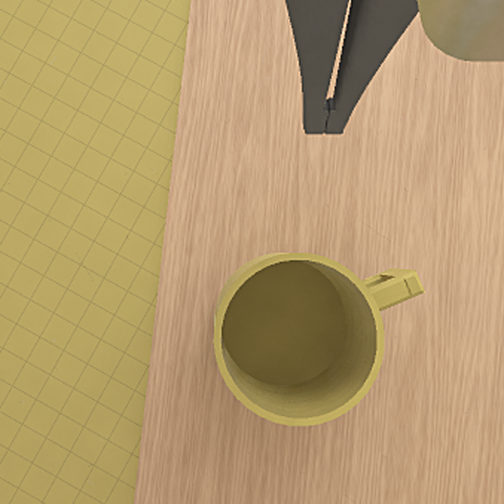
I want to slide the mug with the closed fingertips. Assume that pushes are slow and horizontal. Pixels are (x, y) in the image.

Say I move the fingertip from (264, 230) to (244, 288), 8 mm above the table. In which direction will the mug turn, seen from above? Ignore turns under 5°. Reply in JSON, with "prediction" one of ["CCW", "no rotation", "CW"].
{"prediction": "CCW"}
